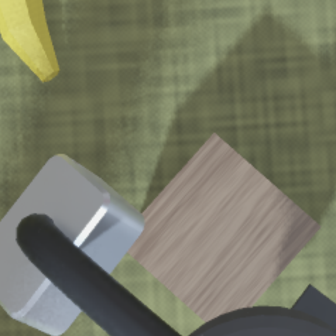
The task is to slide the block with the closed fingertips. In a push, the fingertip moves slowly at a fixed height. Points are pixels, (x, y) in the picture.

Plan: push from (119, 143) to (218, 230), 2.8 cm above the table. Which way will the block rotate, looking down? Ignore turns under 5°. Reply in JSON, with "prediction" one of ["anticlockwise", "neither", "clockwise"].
{"prediction": "neither"}
